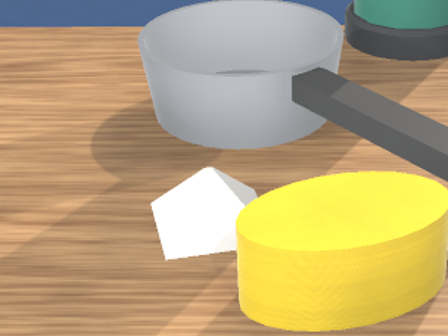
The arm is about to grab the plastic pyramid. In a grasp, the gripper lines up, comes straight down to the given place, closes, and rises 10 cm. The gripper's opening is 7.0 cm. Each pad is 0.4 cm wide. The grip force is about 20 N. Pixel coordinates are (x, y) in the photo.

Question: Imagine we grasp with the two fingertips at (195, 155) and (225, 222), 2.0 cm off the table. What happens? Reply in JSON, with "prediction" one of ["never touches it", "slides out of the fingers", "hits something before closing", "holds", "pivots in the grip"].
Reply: {"prediction": "slides out of the fingers"}
